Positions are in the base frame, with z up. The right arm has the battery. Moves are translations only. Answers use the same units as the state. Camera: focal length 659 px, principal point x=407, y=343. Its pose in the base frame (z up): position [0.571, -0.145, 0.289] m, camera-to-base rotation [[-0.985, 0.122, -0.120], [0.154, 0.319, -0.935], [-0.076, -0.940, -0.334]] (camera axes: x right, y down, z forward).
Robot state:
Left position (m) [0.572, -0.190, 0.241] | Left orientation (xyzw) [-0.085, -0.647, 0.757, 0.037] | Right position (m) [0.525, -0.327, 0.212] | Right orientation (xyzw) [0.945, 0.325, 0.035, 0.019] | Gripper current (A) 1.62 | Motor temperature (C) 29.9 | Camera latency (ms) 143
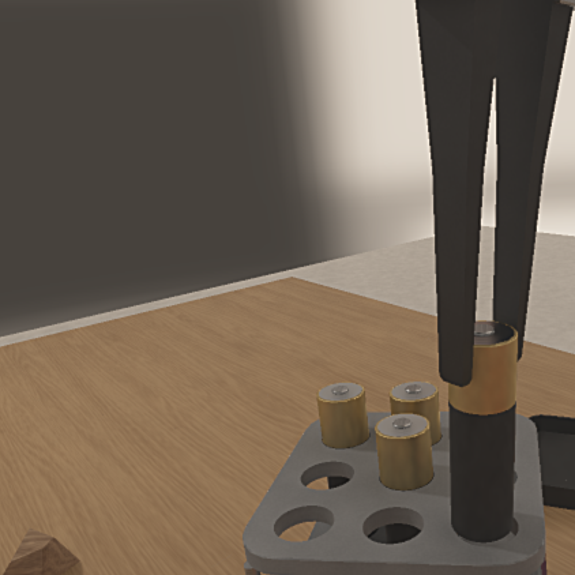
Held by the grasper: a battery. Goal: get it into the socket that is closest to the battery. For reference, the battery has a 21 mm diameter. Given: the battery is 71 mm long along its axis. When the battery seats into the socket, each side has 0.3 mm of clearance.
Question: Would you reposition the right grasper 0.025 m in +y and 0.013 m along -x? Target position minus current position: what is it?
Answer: [-0.013, 0.025, 0.000]
